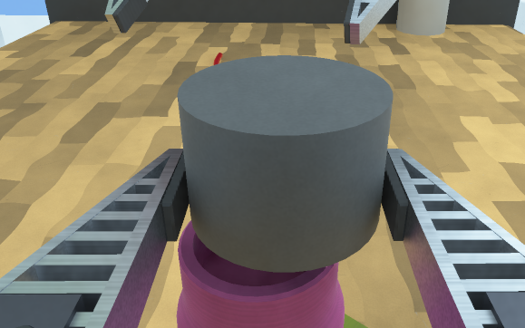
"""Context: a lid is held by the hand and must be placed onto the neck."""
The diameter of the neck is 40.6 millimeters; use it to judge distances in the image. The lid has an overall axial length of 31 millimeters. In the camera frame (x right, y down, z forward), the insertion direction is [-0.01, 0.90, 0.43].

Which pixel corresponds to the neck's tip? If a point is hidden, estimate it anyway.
(259, 235)
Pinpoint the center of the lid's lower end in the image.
(285, 204)
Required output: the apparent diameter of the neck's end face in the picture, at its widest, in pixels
156
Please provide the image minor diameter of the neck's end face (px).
104
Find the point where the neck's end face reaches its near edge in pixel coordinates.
(258, 296)
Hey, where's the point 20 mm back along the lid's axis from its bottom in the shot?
(285, 131)
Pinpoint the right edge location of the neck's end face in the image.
(335, 233)
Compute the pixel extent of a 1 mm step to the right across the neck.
4.0
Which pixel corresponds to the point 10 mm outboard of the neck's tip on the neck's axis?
(258, 203)
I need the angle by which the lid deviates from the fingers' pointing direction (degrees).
90
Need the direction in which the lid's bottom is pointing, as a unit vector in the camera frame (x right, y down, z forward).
[-0.01, 0.90, 0.43]
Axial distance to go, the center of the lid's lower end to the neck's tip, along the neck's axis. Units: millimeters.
10.1 mm
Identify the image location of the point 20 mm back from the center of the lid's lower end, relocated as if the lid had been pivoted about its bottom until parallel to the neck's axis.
(285, 131)
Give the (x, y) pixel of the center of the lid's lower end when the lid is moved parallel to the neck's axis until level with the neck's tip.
(285, 237)
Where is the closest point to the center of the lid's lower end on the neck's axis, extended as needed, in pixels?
(258, 203)
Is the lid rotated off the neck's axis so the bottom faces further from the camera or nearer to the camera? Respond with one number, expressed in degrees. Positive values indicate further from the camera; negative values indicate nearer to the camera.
0
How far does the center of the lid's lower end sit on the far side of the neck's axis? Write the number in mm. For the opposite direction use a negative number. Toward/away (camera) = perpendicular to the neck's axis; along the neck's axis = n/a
-0.8
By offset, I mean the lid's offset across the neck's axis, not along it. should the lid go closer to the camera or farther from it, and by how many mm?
farther from the camera, 0.8 mm
